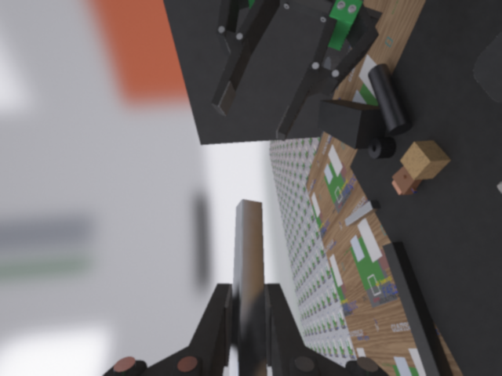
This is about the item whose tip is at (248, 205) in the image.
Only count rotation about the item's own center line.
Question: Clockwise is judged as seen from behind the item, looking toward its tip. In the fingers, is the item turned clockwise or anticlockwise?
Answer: clockwise

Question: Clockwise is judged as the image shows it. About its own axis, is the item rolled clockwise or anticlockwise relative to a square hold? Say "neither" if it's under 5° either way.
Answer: clockwise
